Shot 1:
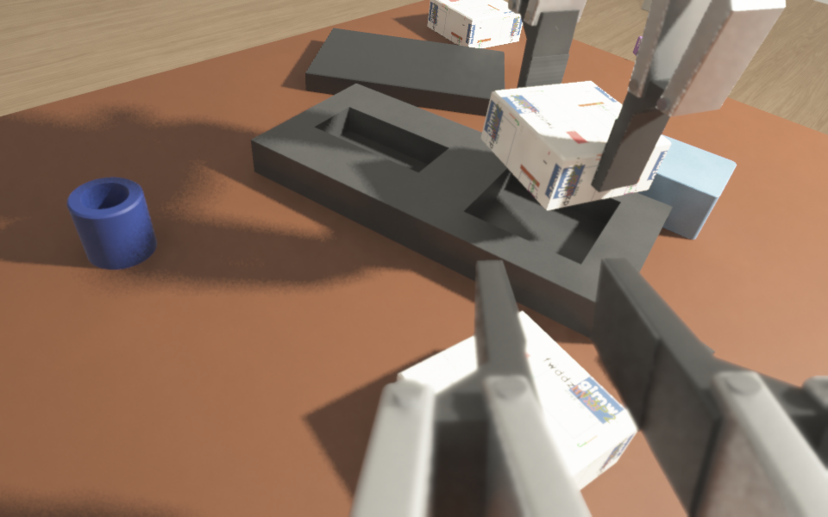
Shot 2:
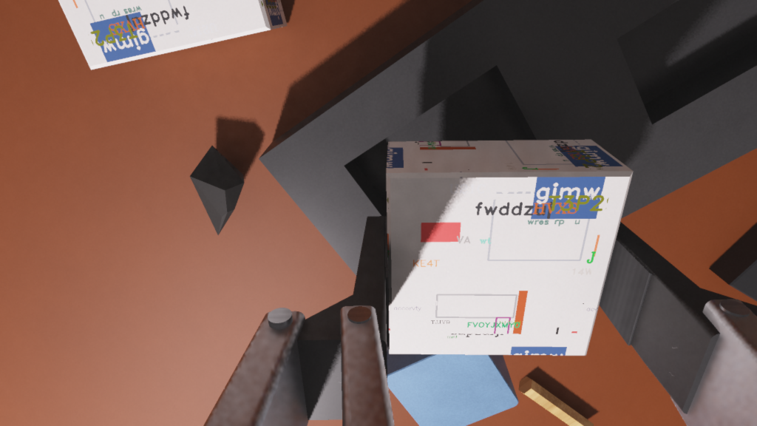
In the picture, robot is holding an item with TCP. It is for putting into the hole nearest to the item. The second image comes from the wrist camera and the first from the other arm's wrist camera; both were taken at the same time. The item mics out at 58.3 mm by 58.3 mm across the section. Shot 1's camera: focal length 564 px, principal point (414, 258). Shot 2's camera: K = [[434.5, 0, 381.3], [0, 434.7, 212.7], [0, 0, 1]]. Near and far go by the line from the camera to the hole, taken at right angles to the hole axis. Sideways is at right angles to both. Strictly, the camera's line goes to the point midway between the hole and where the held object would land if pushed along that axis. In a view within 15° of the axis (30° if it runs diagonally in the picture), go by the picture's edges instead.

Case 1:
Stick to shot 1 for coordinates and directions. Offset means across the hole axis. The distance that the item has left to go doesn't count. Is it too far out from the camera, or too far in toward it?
Too far out from the camera, 5.7 mm.

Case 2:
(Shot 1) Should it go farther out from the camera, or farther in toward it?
Farther in toward the camera, 5.7 mm.

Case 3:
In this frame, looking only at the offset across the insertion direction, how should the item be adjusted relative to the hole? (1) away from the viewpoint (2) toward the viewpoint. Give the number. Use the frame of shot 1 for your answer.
2

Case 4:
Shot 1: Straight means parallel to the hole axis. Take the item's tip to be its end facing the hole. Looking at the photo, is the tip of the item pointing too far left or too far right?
It's pointing too far left.

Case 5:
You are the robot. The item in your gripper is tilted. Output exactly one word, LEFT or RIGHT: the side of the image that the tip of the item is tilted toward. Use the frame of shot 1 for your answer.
LEFT

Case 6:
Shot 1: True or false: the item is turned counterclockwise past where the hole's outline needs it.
False

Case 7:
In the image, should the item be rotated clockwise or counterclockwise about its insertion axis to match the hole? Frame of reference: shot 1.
counterclockwise

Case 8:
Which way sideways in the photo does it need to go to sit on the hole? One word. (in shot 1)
left
